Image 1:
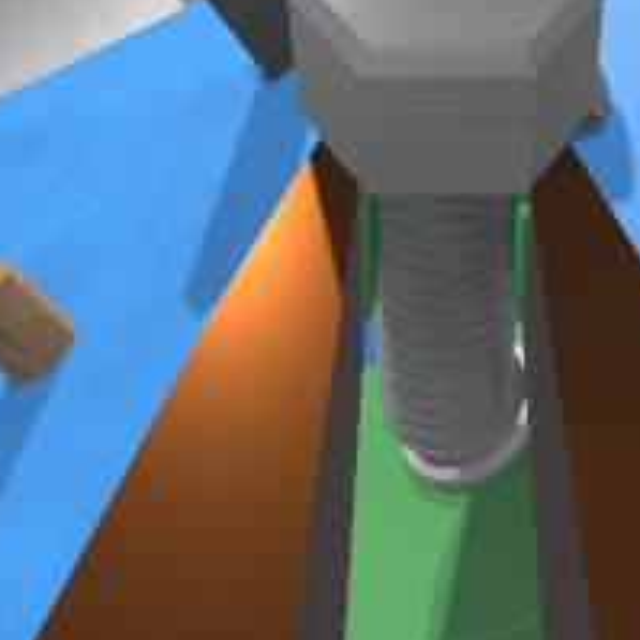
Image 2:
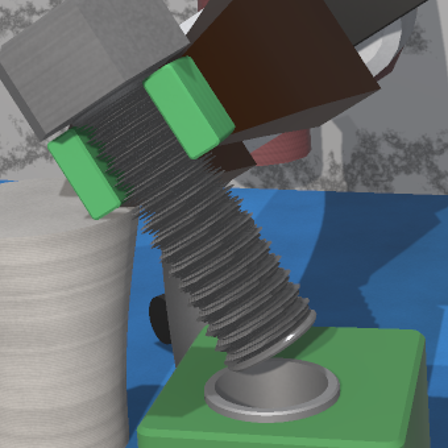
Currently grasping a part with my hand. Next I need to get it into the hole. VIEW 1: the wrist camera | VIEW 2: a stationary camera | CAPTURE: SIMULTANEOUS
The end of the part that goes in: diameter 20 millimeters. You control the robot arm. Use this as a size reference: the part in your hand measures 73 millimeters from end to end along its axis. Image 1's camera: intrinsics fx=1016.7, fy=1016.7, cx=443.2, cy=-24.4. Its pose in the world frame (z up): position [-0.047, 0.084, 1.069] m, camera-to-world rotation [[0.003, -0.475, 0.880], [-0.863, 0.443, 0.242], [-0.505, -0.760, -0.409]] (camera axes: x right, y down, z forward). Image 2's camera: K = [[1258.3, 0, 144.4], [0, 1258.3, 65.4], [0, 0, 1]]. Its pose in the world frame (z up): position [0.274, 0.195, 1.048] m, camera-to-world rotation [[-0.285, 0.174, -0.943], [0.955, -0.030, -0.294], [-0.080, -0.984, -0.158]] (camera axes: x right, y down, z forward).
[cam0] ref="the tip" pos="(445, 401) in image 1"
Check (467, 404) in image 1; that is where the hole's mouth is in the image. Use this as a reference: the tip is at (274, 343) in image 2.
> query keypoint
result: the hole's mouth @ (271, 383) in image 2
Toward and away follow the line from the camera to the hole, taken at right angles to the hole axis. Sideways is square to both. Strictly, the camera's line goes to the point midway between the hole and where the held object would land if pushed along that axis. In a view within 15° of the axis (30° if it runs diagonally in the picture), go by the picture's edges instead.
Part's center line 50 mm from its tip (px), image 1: (445, 138)
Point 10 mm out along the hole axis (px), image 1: (434, 365)
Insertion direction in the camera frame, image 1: [0.51, 0.76, 0.41]
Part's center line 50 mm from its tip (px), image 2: (128, 116)
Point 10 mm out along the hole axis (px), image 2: (267, 331)
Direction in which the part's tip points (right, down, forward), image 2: [0.54, 0.84, -0.04]
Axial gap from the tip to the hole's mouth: 6.2 mm
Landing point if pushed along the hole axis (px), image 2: (276, 375)
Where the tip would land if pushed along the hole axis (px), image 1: (466, 426)
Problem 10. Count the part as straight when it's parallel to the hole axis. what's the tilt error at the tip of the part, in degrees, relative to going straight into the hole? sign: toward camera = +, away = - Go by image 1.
-18.7°
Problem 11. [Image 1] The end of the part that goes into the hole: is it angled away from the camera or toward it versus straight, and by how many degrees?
Away from the camera, 18.7°
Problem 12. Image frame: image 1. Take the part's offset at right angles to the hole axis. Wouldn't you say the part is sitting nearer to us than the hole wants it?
Yes
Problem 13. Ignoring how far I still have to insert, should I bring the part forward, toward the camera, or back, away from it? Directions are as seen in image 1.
I should bring it back.
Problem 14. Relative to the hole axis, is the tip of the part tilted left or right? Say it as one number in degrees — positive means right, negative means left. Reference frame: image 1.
-24.4
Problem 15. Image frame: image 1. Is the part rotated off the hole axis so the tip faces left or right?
Left
